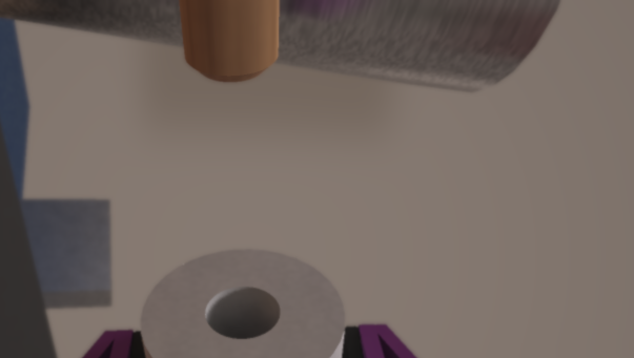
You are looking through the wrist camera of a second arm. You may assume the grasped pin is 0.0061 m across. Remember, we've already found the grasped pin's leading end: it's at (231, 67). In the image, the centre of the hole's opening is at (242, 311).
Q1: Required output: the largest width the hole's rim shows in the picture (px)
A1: 75 px

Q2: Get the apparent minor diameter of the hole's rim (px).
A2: 52 px

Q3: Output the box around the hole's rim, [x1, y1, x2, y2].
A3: [205, 286, 280, 339]

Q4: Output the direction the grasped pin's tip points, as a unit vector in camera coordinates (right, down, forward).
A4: [0.01, 0.73, 0.69]

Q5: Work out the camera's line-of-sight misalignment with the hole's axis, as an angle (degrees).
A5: 46 degrees

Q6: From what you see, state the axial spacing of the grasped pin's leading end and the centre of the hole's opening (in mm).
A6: 22 mm

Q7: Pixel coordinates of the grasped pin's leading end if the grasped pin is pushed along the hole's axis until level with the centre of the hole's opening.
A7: (242, 311)

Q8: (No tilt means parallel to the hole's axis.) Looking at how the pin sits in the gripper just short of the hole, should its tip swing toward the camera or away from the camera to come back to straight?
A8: Its tip should swing 5° toward the camera.

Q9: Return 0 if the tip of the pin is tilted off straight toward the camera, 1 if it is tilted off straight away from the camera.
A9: 1
